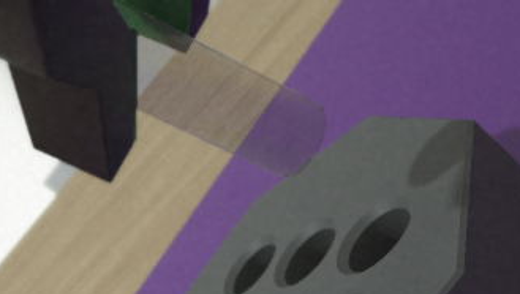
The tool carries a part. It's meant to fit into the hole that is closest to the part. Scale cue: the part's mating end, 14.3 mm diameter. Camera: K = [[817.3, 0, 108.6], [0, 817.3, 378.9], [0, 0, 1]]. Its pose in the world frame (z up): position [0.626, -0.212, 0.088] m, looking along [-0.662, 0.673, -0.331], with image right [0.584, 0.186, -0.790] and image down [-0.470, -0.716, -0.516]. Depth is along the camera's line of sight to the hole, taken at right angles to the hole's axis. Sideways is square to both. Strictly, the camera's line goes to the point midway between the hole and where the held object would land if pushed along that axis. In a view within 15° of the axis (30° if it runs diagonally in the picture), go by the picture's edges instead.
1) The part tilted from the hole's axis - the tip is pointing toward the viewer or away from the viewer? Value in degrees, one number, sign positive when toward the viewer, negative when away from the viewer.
-9

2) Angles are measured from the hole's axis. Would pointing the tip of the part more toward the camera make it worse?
No

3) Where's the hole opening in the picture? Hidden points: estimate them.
x=372, y=235

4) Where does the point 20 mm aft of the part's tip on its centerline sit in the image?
x=213, y=98

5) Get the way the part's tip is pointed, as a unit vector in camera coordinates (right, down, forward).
[0.88, 0.27, 0.39]

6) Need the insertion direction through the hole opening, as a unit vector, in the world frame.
[0.00, 0.00, -1.00]

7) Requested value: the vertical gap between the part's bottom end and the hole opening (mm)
22

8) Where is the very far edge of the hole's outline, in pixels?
x=359, y=223

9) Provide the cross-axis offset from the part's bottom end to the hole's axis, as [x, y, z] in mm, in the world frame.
[-2.8, -5.1, 0.0]

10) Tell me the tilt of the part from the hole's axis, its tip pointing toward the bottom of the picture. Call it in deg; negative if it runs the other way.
-12

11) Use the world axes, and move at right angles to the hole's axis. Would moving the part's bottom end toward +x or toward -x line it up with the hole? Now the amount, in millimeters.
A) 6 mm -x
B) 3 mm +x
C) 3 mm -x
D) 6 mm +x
C

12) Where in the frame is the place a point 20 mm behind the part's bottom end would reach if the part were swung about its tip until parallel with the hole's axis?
x=222, y=73

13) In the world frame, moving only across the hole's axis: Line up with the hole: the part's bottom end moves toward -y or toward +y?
-y

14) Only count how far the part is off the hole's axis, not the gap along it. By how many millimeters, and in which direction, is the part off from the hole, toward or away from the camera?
4 mm away from the camera

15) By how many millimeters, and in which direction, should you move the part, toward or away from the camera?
4 mm toward the camera

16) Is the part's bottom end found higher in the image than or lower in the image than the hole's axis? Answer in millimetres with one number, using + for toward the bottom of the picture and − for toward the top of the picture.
-5

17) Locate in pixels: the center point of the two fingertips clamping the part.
x=122, y=79

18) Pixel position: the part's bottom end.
x=302, y=142

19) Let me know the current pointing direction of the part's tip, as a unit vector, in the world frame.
[0.13, 0.23, -0.96]

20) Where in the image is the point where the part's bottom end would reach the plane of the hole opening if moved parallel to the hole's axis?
x=383, y=211

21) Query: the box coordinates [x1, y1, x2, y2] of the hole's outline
[342, 203, 404, 268]

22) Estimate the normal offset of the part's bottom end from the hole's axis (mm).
6
